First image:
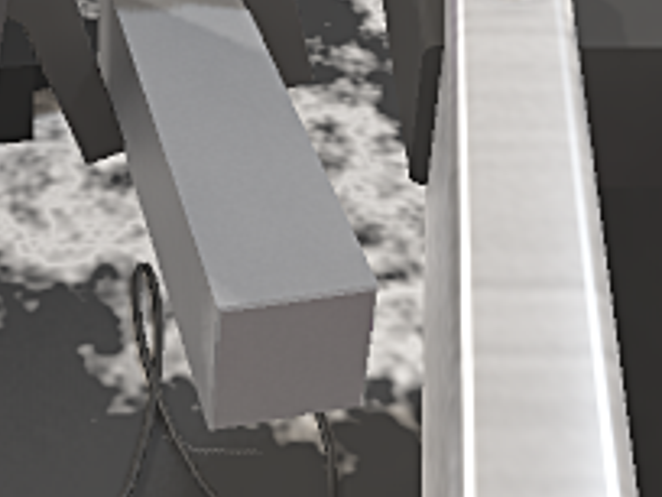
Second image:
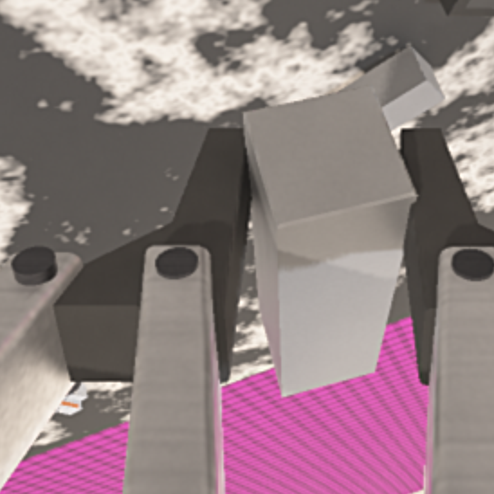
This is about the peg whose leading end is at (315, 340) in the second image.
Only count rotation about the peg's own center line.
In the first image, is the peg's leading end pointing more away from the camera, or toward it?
toward
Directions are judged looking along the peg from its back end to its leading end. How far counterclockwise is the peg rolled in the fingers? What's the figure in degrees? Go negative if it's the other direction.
16
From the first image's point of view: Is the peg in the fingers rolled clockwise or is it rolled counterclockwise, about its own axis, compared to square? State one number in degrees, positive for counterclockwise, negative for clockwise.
-16
